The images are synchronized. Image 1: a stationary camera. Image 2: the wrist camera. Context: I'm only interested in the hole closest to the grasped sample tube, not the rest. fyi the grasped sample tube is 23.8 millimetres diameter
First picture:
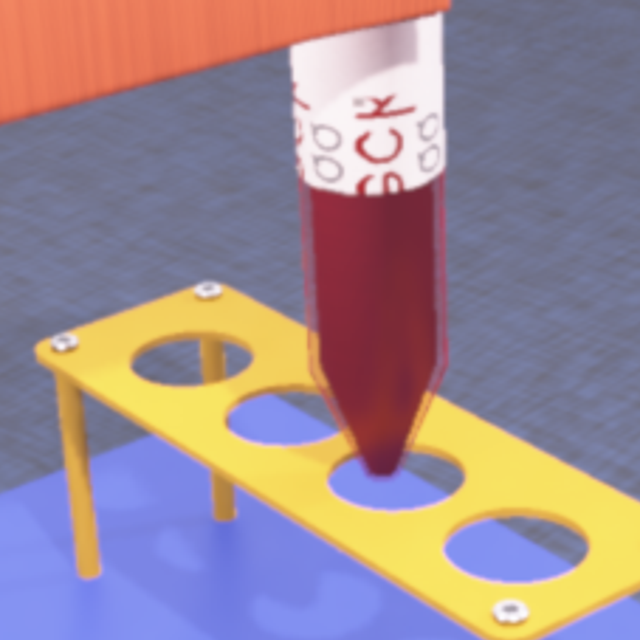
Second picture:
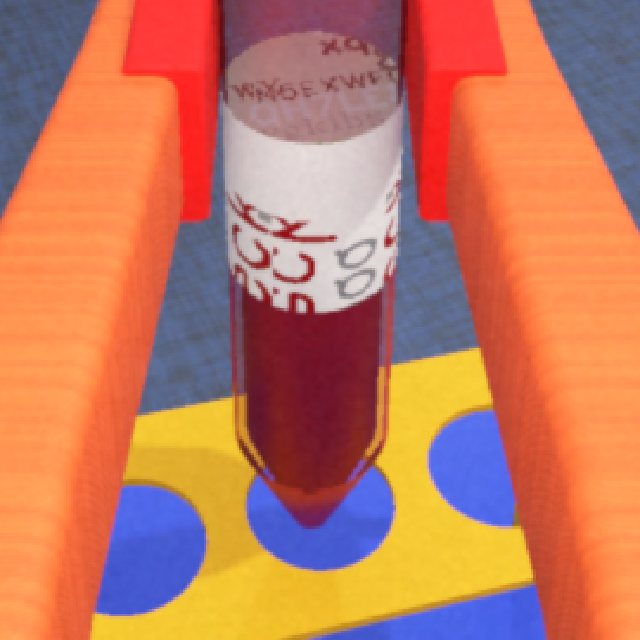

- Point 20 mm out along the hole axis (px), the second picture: [321, 420]
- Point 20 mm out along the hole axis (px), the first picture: [393, 374]
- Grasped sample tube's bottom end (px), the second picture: [310, 512]
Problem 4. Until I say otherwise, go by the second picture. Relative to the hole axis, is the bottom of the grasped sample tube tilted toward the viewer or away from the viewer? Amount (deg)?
0°
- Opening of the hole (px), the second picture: [320, 502]
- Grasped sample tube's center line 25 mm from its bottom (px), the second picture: [311, 407]
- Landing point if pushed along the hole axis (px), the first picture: [382, 474]
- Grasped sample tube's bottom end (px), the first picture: [382, 473]
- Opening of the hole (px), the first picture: [396, 475]
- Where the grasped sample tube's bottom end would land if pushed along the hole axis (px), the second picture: [310, 513]
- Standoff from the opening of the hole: 0.1 mm
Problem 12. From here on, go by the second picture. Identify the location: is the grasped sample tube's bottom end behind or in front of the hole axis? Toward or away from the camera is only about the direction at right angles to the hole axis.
In front
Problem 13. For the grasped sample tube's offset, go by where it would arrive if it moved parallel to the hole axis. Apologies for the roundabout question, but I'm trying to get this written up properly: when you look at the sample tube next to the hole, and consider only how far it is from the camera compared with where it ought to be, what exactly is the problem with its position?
It's too close to the camera
